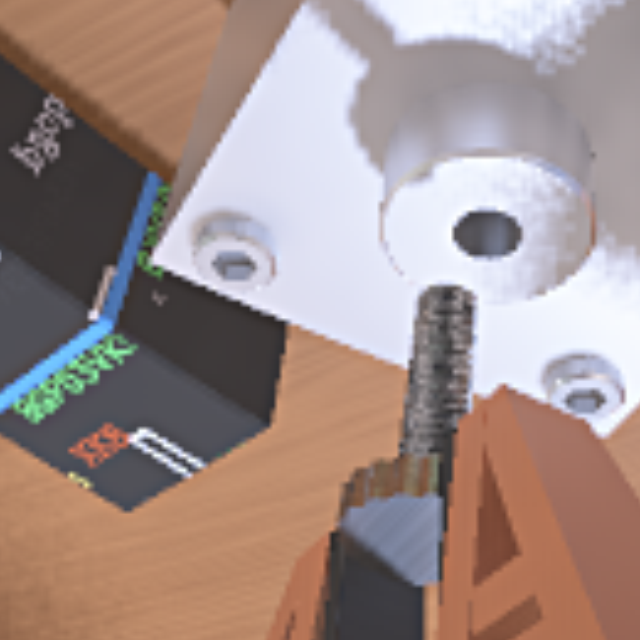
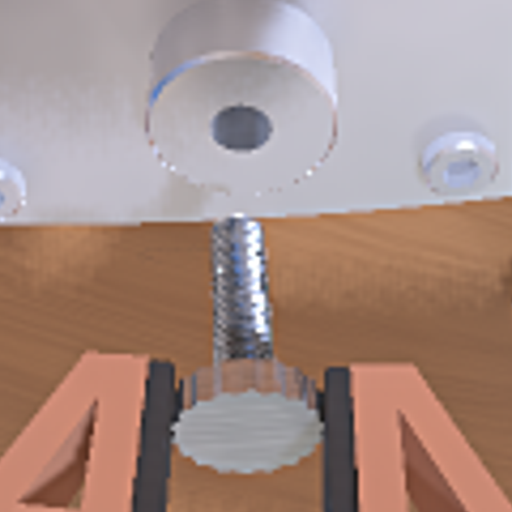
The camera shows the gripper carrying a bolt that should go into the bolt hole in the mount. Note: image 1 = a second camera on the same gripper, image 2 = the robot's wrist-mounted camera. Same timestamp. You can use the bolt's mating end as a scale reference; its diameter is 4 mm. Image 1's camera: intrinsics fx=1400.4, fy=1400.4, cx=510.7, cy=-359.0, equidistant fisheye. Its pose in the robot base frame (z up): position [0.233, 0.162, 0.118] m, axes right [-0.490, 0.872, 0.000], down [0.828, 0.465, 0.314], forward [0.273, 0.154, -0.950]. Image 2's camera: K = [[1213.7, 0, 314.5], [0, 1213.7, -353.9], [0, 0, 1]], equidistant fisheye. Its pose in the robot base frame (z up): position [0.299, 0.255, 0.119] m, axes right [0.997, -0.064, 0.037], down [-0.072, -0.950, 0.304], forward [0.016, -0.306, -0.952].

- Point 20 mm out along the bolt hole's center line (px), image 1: (483, 458)
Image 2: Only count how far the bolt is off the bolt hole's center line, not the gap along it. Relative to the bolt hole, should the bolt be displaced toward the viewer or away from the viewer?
Toward the viewer
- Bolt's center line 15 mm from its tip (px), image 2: (245, 390)
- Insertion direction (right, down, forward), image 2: [-0.04, -0.30, 0.95]
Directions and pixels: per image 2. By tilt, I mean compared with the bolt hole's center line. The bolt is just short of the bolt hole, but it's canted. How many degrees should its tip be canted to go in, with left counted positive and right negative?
-3°
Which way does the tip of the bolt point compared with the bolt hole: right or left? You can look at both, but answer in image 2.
Left
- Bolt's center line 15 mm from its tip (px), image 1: (429, 490)
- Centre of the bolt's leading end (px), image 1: (448, 302)
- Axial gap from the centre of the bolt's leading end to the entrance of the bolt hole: 9 mm
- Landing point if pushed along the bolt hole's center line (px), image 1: (452, 214)
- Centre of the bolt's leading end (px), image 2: (237, 231)
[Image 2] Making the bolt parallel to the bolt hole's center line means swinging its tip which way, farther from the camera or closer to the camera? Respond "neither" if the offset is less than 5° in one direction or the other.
neither
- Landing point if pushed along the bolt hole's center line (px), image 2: (239, 156)
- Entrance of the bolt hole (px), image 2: (241, 129)
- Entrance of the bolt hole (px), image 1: (487, 234)
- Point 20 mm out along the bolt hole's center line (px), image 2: (237, 321)
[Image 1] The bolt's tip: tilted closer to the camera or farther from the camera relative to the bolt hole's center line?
Closer
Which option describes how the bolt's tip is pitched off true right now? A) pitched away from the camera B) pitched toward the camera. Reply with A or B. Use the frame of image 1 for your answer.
B
